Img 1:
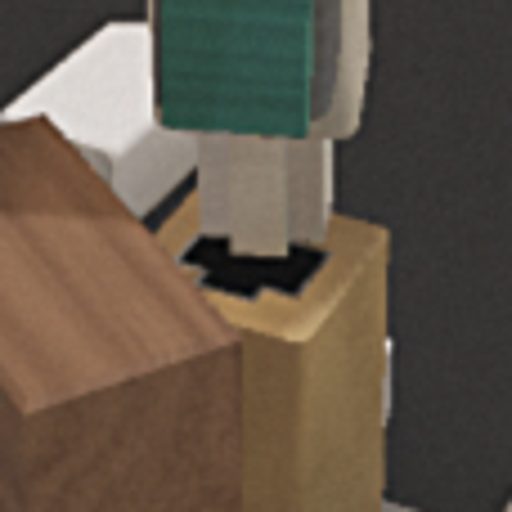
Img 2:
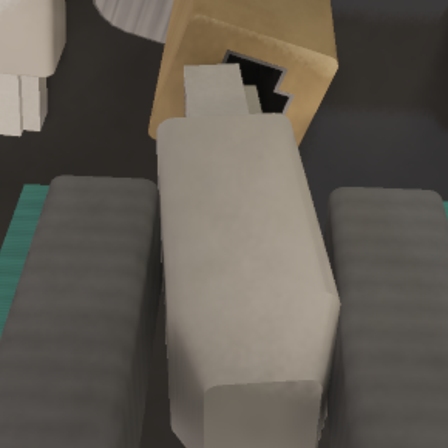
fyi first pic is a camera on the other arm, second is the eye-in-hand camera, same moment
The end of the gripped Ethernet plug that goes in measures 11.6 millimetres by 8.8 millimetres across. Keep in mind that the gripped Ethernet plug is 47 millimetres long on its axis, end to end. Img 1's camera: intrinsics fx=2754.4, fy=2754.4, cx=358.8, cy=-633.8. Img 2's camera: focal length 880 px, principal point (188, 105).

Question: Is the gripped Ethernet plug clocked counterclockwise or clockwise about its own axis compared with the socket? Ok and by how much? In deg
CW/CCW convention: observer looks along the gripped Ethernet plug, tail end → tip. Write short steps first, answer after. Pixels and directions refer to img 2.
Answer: Across its tip, its midline runs from (175, 104) to (245, 101)
Matched to the socket, that would run from (177, 95) to (243, 110)
So it's rolled about 19° counterclockwise
Answer: 19° counterclockwise
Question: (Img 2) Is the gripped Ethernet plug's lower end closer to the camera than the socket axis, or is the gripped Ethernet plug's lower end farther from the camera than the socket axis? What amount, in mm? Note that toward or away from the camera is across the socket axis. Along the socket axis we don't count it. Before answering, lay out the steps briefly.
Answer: Img 2: tip at (210, 103), socket at (239, 99)
Img 1: tip at (267, 215), socket at (252, 257)
Let g be the gap along the axis, d the offset away from img 2's camera, and s the offset to the right in img 2
s ≈ -3.6 mm
In img 2 it looks 0.6 mm out along the axis: 0.56 g + 0.83 d + 0.02 s = 0.6
In img 1 it looks 3.7 mm out along the axis: 0.83 g + 0.1 d - 0.55 s = 3.7
Solving: g = 2.1 mm, d = -0.6 mm
Answer: 0.6 mm closer
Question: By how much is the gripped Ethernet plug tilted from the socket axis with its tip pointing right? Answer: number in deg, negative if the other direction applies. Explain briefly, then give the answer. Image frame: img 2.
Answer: Tip at (210, 103)
30 mm back along its center line: (237, 279)
If it were straight, that would be at (193, 277)
The difference has a component of 44.2 px right
At about 10.35 px/mm, that's 44.2 / 10.35 = 4.3 mm
Its tail end leans asin(4.3 / 30) = 8° that way, so its tip points left
Answer: -8
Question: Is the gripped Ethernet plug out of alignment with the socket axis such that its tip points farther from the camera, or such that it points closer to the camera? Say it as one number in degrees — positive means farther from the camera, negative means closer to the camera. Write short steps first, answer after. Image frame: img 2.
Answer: If it were straight, the gripped Ethernet plug would be seen about 34° from end-on
It's seen about 35° from end-on
Its tail end leans 35 - 34 = 1° farther from the camera, so its tip points closer to the camera
Answer: -1
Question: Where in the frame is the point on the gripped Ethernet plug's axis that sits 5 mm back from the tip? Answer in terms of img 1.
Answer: (265, 173)
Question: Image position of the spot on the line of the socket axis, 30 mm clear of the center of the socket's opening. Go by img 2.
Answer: (231, 269)
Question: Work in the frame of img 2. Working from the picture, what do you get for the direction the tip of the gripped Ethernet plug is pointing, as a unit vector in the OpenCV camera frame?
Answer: [-0.07, -0.57, 0.82]
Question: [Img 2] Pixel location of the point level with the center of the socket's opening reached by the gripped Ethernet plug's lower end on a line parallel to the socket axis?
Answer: (211, 93)
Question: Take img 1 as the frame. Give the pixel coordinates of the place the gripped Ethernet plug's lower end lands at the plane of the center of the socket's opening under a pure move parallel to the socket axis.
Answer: (267, 236)
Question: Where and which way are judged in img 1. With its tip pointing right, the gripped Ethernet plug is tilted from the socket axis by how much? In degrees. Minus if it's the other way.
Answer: 2
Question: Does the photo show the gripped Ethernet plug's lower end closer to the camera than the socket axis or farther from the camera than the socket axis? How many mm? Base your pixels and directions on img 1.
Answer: 3.4 mm farther
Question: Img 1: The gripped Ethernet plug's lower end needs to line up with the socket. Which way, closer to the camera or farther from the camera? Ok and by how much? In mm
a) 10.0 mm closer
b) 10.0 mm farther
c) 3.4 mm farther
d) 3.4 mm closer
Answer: d
